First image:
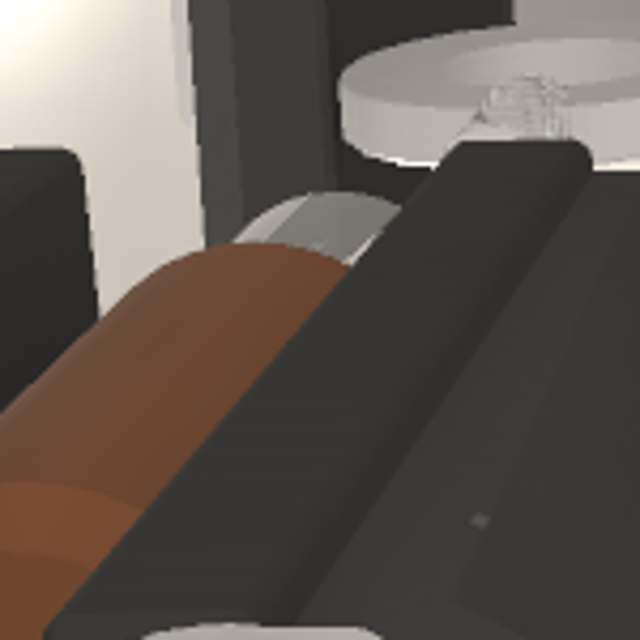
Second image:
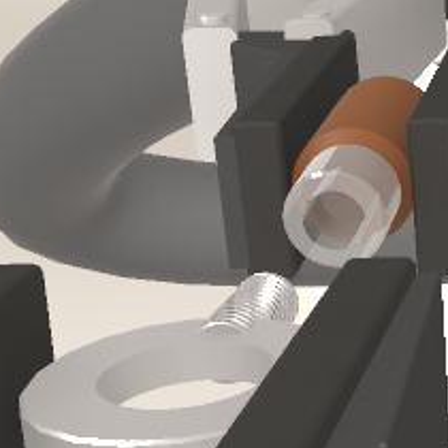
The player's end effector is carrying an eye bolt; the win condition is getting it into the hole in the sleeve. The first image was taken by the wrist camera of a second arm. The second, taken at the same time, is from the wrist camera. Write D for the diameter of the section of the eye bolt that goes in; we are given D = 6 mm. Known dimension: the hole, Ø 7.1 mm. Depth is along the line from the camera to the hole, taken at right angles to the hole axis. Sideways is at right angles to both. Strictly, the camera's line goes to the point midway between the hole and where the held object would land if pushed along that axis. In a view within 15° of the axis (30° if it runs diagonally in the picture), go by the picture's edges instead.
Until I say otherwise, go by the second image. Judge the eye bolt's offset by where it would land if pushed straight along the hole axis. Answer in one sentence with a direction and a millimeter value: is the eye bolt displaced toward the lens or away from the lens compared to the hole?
It is displaced 2 mm toward the lens.

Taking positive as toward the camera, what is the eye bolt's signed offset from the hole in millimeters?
+2 mm

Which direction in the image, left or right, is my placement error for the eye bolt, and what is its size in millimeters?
Left, 2 mm

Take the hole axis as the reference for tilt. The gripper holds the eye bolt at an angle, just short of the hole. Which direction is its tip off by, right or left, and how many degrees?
Right, 4 degrees

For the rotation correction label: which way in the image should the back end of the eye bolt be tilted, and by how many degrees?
Right, 4°

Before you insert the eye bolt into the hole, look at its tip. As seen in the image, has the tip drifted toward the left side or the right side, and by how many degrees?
The right side, 4 degrees
